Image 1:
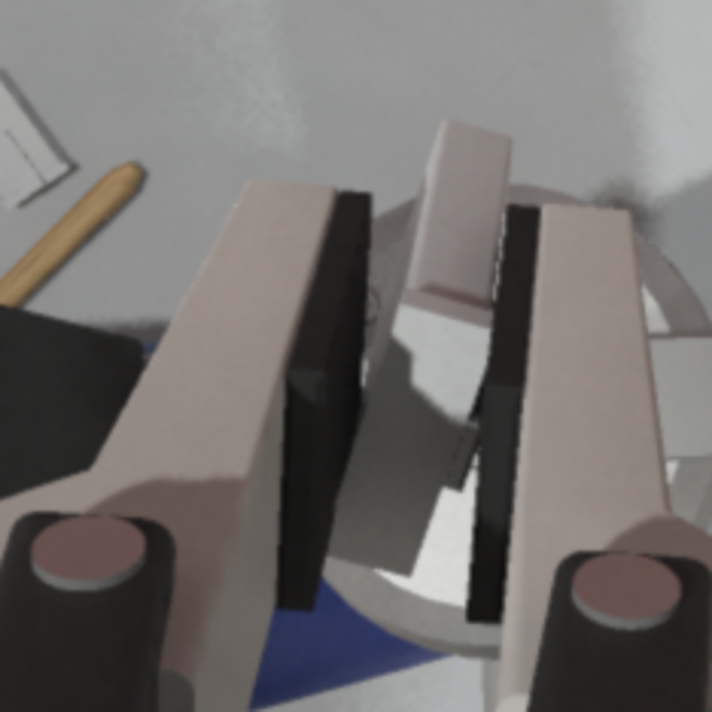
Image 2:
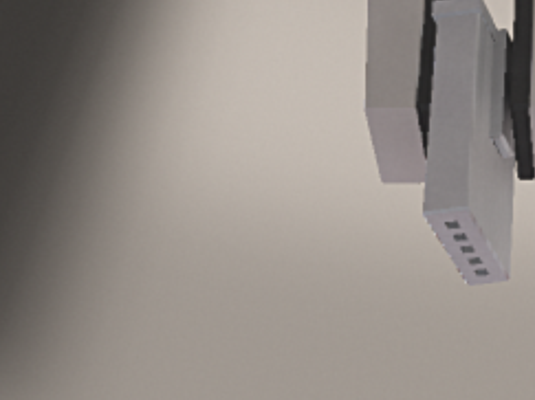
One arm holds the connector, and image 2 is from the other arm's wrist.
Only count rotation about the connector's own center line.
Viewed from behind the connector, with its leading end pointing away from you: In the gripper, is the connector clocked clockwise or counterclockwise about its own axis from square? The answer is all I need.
Clockwise
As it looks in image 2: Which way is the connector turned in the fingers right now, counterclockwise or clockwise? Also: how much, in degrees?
Counterclockwise, 12.9°
